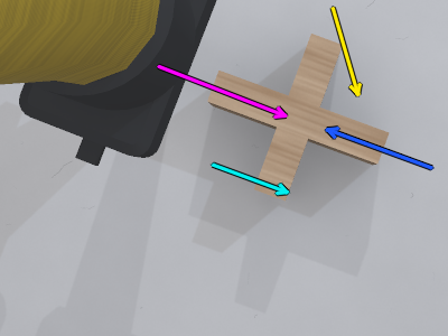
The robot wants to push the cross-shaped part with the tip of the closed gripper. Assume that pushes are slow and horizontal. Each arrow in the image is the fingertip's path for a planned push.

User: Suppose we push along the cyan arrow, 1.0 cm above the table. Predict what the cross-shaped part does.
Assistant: It slides, and turns counterclockwise by about 30° (seen from above).
